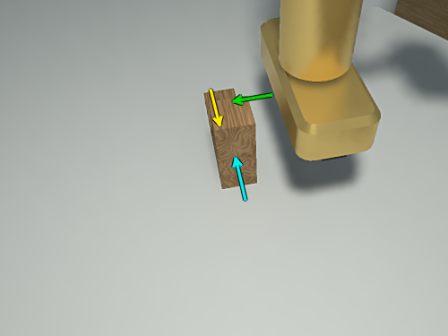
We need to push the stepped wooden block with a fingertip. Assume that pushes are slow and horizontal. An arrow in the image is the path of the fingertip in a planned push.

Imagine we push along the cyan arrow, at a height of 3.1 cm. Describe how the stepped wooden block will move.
It slides along with almost no turn.

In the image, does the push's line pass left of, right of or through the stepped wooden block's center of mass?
Through it

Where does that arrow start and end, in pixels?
From [245, 199] to [235, 158]
